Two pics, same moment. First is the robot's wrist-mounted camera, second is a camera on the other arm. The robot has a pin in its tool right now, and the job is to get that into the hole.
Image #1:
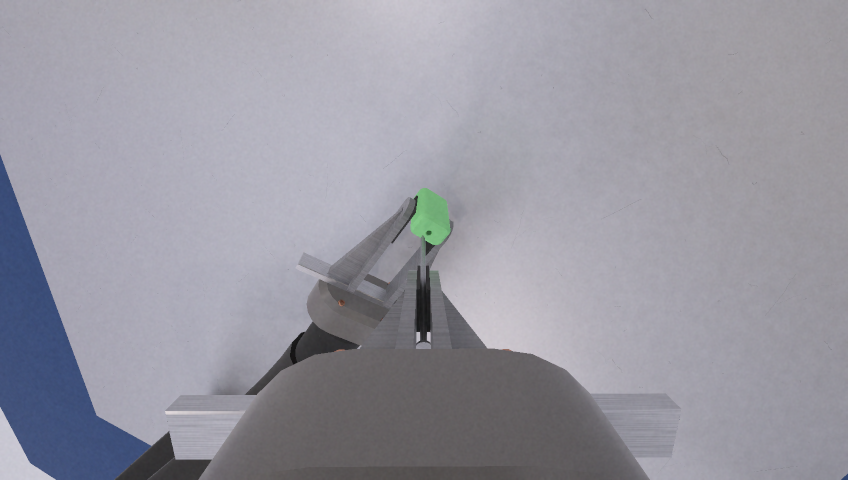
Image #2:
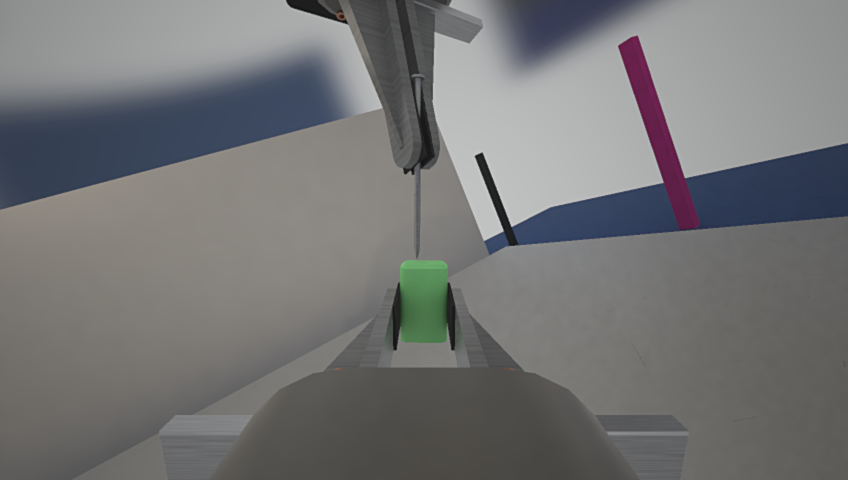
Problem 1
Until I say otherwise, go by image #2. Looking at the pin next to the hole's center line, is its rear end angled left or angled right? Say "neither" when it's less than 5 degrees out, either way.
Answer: neither

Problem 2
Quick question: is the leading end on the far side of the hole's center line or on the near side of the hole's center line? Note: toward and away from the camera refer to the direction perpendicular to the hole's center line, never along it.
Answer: near side

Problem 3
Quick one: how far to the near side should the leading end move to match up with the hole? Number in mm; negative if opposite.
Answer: -1.9
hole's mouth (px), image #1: (429, 233)
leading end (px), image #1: (422, 235)
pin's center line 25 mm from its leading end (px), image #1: (422, 261)
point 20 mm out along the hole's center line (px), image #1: (429, 253)
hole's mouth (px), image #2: (423, 262)
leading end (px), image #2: (417, 258)
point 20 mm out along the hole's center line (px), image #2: (424, 218)
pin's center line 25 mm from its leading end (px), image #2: (417, 202)
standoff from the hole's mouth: 2.1 mm
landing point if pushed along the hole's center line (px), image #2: (417, 263)
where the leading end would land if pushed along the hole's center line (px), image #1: (422, 233)

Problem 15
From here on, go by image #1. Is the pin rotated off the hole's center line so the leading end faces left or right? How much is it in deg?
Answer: 0.2 degrees left

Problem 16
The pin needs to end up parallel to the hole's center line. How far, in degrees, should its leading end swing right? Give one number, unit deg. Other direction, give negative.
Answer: 0.2

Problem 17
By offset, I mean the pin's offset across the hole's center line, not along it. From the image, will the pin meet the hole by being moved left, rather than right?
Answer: No

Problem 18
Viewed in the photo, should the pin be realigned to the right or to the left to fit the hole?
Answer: Right
